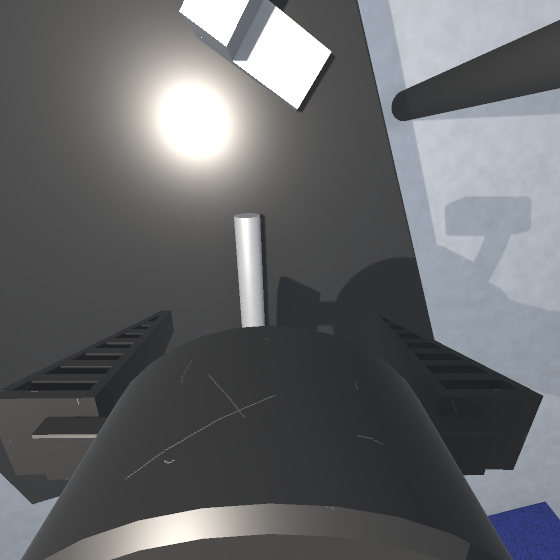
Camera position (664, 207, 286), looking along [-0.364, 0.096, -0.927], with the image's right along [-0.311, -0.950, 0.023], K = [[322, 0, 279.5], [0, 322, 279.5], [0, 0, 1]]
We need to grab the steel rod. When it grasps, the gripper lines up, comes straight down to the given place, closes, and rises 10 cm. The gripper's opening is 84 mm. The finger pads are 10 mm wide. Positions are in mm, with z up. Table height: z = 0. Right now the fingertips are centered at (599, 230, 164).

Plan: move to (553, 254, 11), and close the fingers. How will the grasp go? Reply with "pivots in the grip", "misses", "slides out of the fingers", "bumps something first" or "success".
success

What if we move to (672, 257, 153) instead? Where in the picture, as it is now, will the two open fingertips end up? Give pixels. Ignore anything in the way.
(33, 171) and (252, 174)

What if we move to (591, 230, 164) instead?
(181, 337) and (371, 337)

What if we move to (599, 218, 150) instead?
(203, 299) and (383, 300)

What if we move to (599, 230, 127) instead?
(191, 287) and (349, 288)

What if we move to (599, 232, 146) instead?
(179, 304) and (354, 304)

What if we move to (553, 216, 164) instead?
(240, 394) and (415, 393)

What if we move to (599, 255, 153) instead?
(128, 325) and (308, 325)

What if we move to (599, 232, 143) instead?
(179, 301) and (350, 302)
